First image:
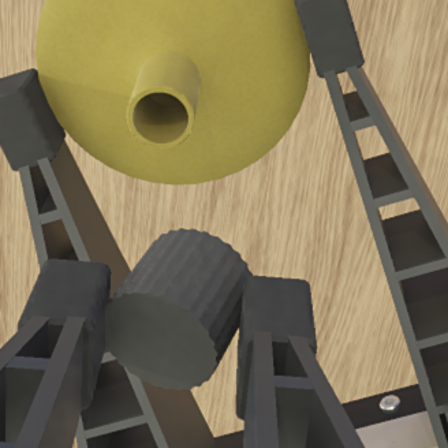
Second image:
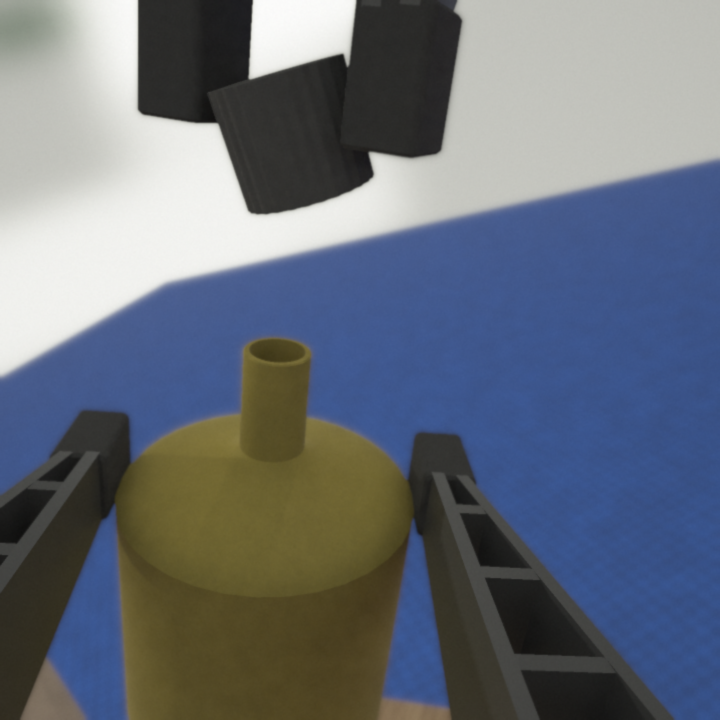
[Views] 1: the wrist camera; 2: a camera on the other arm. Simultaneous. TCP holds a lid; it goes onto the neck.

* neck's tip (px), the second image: [277, 350]
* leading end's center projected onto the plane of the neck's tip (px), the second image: [296, 392]
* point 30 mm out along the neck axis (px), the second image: [289, 156]
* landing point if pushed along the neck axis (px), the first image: [209, 185]
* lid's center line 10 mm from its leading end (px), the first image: [170, 322]
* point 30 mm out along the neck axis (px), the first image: [138, 206]
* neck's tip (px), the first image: [160, 118]
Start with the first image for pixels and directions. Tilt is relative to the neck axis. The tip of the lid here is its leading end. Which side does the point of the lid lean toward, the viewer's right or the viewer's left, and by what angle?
The viewer's right, 18°
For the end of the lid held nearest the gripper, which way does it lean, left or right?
left
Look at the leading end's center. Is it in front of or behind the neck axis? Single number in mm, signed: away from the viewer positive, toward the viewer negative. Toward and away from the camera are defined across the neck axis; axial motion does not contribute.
10.5
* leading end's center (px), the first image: [200, 276]
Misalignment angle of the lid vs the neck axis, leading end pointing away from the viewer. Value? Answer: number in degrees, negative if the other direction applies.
-11
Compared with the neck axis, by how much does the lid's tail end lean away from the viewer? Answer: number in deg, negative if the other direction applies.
11
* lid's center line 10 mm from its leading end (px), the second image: [286, 108]
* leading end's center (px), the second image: [310, 192]
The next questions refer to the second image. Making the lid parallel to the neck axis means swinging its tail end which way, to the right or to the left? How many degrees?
21° right
